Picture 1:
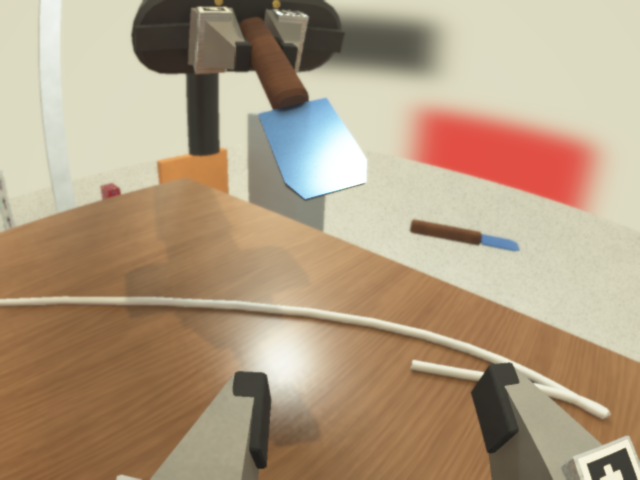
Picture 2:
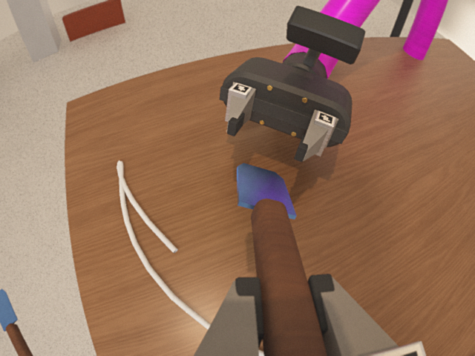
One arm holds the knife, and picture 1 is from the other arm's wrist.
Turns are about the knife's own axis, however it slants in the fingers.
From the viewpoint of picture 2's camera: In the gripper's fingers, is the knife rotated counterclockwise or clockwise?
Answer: clockwise

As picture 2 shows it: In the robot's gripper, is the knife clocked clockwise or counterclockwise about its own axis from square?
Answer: clockwise

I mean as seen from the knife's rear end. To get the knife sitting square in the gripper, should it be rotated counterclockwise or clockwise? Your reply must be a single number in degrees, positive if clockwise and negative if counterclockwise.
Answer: -16
